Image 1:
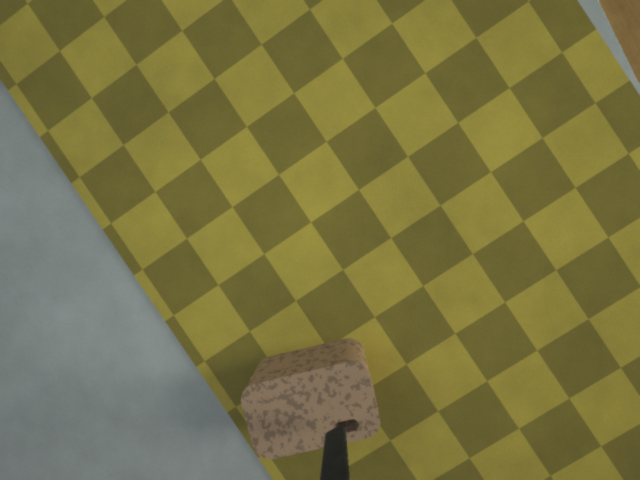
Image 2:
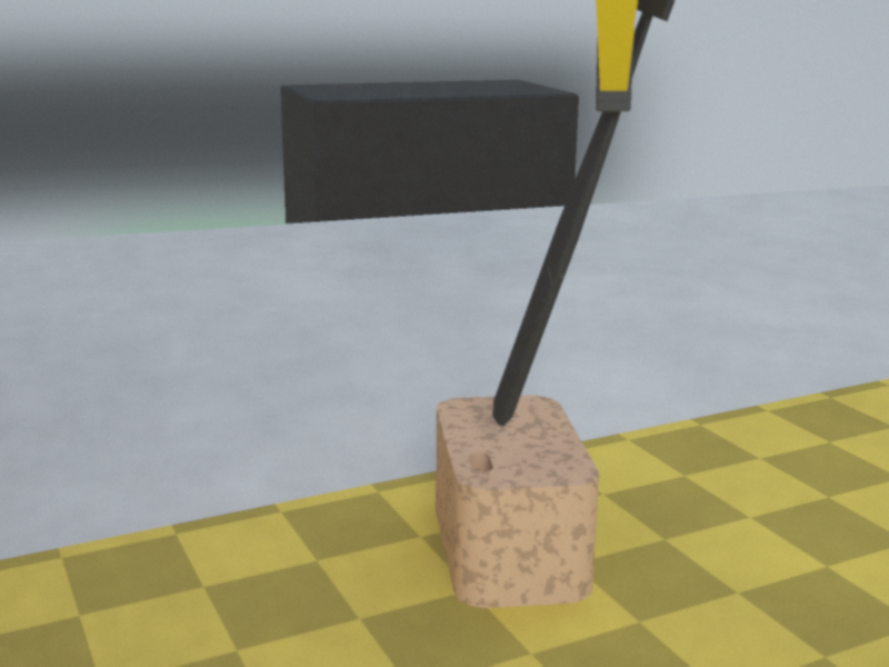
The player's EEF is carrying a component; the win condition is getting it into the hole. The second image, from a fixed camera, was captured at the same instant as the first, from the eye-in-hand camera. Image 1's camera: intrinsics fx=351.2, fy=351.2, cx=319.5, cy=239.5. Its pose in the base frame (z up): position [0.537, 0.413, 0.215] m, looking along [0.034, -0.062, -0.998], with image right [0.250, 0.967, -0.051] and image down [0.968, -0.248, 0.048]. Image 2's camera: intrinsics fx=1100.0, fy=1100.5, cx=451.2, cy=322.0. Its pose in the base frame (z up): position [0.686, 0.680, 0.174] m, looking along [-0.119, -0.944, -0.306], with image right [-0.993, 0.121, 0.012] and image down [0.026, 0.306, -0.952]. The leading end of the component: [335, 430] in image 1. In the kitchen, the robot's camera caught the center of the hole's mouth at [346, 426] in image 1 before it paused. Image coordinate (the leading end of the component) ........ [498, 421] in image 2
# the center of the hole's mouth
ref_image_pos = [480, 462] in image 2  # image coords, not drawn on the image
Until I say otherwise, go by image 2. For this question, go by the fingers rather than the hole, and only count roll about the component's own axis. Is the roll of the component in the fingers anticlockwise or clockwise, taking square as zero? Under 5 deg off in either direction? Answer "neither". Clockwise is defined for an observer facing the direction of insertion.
Anticlockwise
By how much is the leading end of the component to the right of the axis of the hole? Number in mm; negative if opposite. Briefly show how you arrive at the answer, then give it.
Leading end at [498, 421], hole at [480, 462]
Gap along the axis ≈ 10.9 mm
Pushed straight in, it lands at [497, 455]
Its miss has a component of 16.6 px to the right
Scale that way ≈ 3.41 px/mm
Offset = 16.6 / 3.41 = 4.9 mm
Answer: 4.9
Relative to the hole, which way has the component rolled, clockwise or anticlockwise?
Anticlockwise
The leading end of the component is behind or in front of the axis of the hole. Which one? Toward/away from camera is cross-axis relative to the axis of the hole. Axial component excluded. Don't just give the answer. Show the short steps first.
Image 2: leading end at [498, 421], hole at [480, 462]
Image 1: leading end at [335, 430], hole at [346, 426]
Let g be the gap along the axis, d the offset away from image 2's camera, and s the offset to the right in image 2
s ≈ 4.9 mm
In image 2 it looks 12.0 mm out along the axis: 0.91 g + 0.42 d = 12.0
In image 1 it looks -5.4 mm across the axis (right is positive): -1.0 d - 0.05 s = -5.4
Solving: g = 10.8 mm, d = 5.2 mm
Answer: Behind
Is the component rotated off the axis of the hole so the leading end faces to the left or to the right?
Left
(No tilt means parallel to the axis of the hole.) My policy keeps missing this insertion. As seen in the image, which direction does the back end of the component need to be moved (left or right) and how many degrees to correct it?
Left, 17 degrees
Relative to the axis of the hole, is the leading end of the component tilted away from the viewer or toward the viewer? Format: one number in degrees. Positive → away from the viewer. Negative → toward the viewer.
2
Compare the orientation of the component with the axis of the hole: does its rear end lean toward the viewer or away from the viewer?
Toward
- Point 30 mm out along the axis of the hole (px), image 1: [348, 466]
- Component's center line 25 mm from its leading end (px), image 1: [335, 446]
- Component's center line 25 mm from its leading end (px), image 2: [526, 345]
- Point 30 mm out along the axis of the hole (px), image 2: [482, 365]
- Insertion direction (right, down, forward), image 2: [-0.01, 0.95, 0.31]
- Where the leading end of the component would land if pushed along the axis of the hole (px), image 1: [335, 418]
